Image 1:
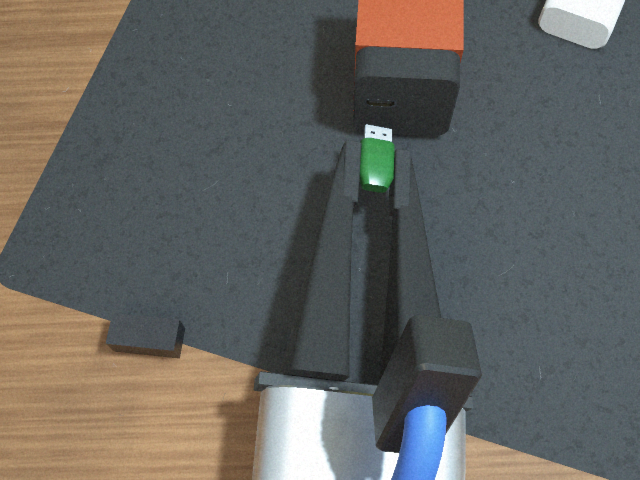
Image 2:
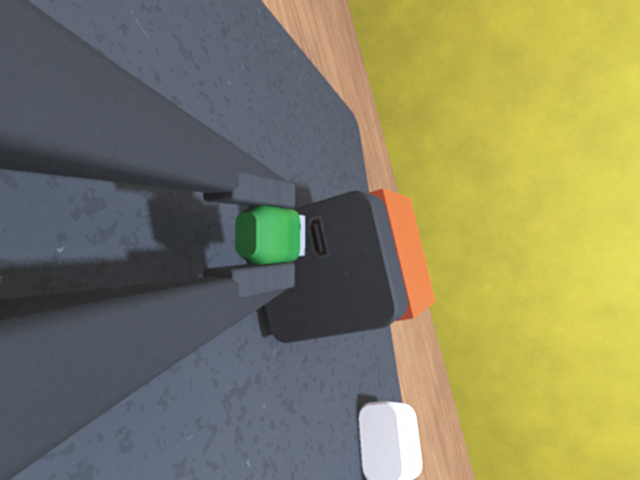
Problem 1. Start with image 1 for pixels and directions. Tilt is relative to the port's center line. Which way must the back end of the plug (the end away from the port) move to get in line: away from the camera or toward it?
Away from the camera

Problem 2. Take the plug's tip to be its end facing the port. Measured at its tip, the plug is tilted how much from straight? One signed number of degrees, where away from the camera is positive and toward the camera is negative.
+2°

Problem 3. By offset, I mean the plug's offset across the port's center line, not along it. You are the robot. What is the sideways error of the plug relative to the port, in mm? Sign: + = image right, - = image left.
-0.7 mm

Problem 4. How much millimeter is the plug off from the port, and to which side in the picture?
0.7 mm to the left

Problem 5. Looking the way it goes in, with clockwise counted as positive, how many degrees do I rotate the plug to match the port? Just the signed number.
-14
